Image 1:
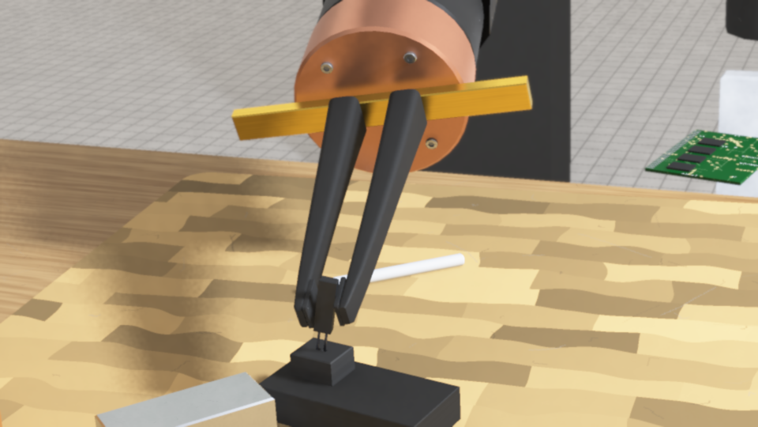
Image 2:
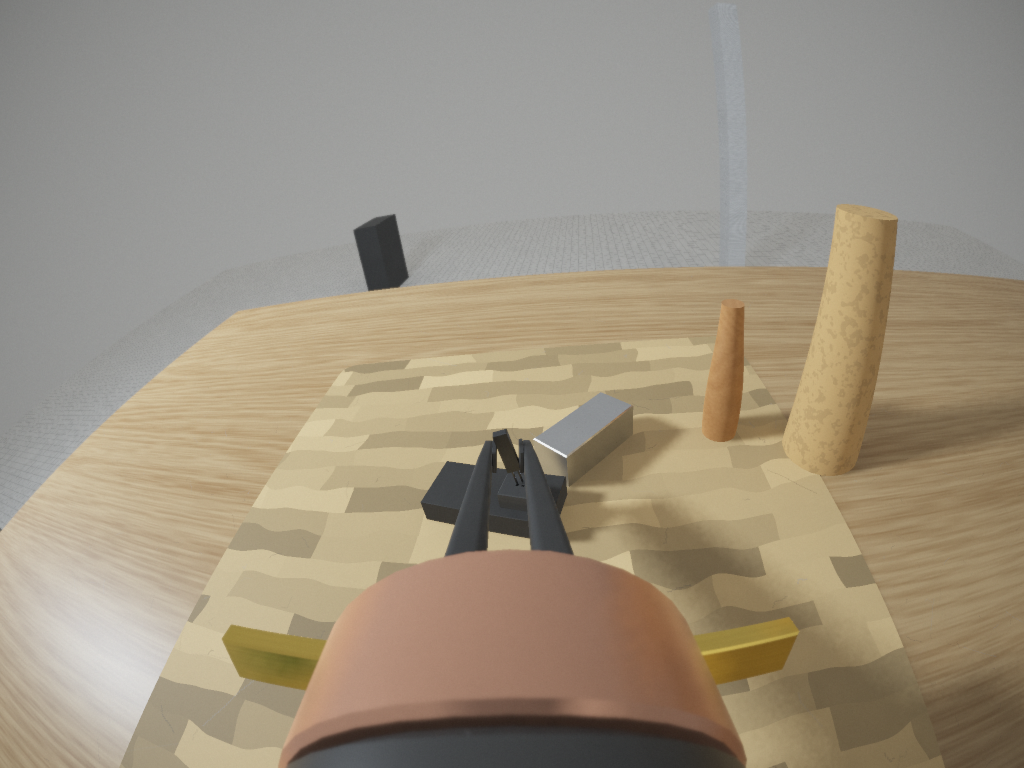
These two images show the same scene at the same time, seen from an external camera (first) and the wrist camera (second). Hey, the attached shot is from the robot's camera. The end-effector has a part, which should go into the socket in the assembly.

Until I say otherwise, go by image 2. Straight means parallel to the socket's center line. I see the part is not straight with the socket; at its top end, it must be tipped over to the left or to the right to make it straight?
It must be tipped to the right.
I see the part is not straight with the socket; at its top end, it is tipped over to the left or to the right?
It is tipped to the left.
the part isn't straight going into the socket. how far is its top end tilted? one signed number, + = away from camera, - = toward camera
+5°
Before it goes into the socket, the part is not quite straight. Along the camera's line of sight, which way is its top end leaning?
Away from the camera
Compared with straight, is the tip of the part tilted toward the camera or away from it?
The tip is tilted 5° toward the camera.
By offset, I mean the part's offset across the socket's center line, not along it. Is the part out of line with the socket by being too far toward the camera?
No
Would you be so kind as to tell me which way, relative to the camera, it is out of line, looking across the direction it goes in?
Away from the camera
